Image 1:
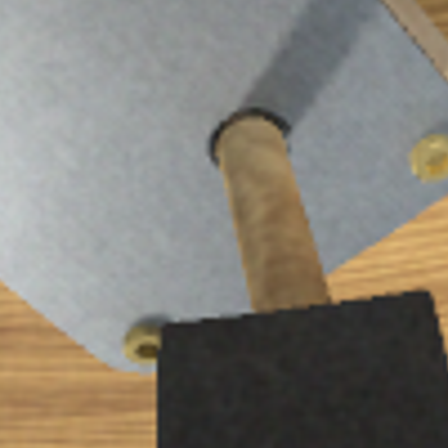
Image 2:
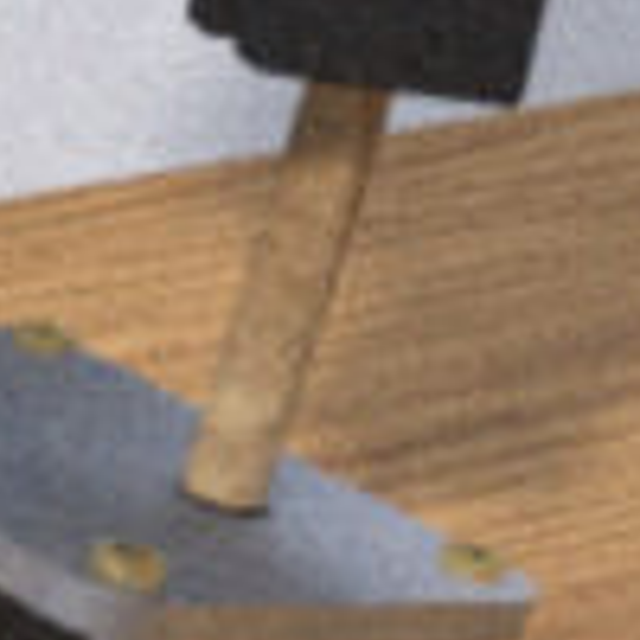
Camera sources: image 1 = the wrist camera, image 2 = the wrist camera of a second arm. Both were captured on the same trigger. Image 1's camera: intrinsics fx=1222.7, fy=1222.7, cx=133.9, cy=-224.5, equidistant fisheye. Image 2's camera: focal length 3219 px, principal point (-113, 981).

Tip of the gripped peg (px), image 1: (250, 145)
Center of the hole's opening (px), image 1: (250, 143)
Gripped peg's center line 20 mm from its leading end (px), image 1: (287, 288)
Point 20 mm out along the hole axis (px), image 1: (288, 284)
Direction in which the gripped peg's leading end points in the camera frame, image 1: [-0.07, -0.32, 0.94]
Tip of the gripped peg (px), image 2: (222, 493)
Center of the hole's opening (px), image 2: (222, 498)
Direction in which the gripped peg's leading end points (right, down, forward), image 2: [-0.25, 0.88, 0.41]
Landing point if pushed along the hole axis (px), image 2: (221, 497)
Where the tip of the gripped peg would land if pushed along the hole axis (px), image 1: (249, 143)
